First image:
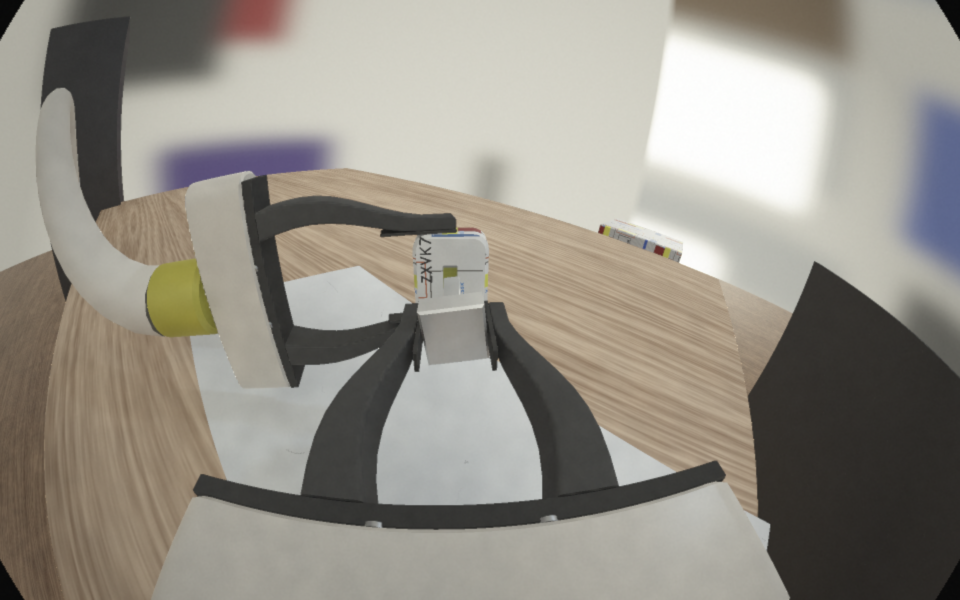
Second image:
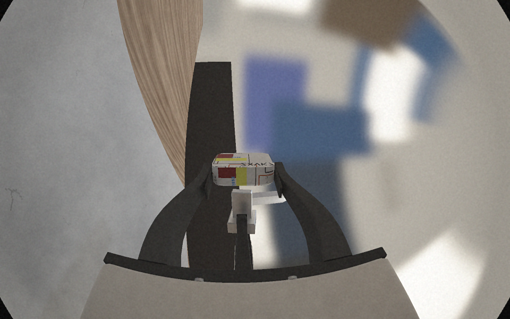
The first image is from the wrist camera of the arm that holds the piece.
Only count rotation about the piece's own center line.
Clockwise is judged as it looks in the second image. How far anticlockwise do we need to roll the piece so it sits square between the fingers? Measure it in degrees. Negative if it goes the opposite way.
6.8
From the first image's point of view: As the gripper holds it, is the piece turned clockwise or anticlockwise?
anticlockwise
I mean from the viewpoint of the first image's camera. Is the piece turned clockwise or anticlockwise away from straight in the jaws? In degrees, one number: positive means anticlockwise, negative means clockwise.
6.8
